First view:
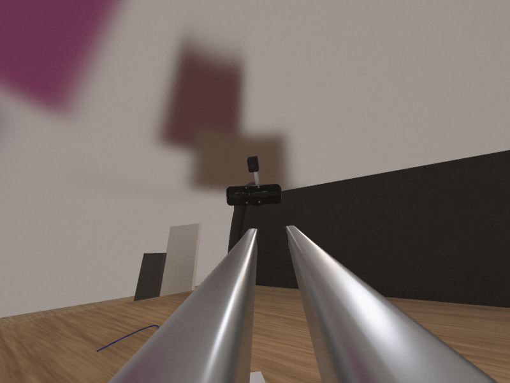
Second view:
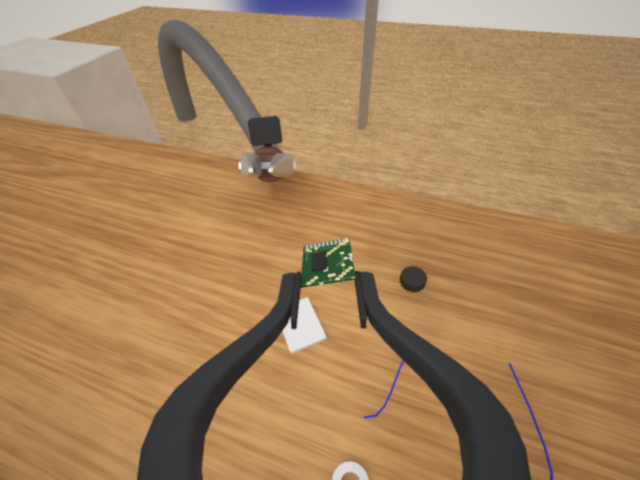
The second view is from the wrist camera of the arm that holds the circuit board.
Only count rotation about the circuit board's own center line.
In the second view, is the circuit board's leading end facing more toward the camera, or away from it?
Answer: away

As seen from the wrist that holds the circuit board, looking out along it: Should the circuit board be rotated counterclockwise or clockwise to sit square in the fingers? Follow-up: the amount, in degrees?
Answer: 10° clockwise
